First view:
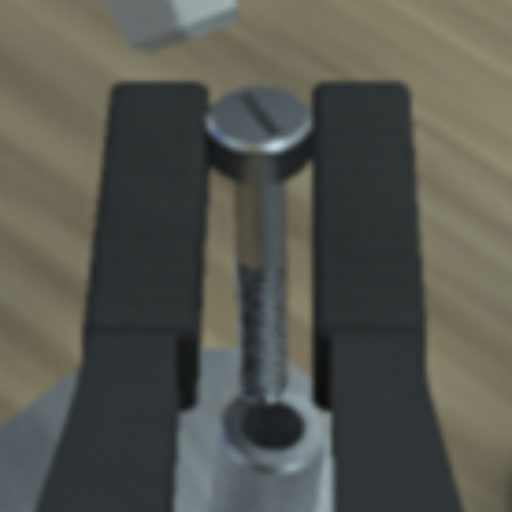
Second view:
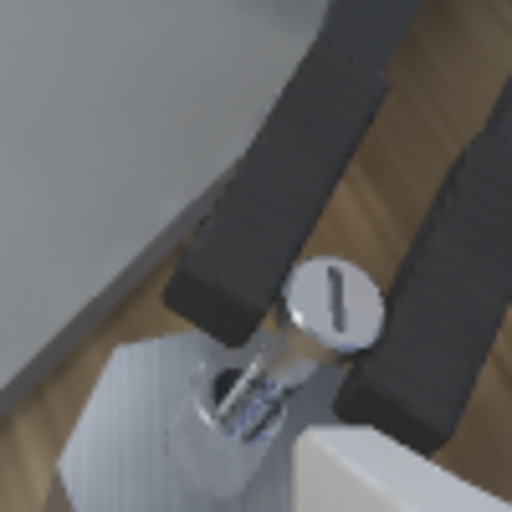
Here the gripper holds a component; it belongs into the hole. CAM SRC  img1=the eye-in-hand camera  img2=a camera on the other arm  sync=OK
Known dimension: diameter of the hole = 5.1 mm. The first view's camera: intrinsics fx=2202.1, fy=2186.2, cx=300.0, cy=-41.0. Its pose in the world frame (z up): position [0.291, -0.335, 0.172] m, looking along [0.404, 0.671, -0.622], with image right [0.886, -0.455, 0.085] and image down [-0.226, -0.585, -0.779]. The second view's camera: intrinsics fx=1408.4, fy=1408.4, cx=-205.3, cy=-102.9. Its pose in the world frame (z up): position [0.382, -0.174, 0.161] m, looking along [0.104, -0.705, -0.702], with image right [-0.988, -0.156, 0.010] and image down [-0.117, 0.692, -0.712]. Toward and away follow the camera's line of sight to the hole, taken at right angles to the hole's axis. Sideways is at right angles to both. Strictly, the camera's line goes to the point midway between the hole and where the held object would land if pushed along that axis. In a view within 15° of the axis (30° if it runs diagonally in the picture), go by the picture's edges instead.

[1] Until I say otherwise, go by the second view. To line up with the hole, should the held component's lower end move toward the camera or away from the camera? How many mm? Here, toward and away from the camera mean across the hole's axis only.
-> Away, 3.1 mm

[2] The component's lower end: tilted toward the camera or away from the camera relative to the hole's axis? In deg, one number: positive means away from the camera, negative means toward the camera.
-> 5

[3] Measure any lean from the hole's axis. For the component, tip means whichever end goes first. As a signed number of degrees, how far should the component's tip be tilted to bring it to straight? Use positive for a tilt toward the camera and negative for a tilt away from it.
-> +5°
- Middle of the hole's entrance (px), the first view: (273, 425)
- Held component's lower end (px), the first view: (263, 387)
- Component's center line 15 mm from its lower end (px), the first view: (261, 244)
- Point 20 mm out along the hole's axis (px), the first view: (294, 247)
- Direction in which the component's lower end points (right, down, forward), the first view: [0.00, 0.83, 0.56]
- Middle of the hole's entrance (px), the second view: (239, 394)
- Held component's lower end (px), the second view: (237, 421)
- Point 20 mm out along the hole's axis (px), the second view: (295, 282)
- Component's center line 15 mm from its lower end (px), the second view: (287, 360)
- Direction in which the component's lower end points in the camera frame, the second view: [-0.03, 0.63, 0.78]
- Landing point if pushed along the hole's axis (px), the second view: (235, 425)
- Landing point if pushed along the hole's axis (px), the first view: (262, 394)

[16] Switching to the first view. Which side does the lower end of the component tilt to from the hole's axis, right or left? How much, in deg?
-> Right, 5°

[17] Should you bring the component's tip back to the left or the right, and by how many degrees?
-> The left, 5°
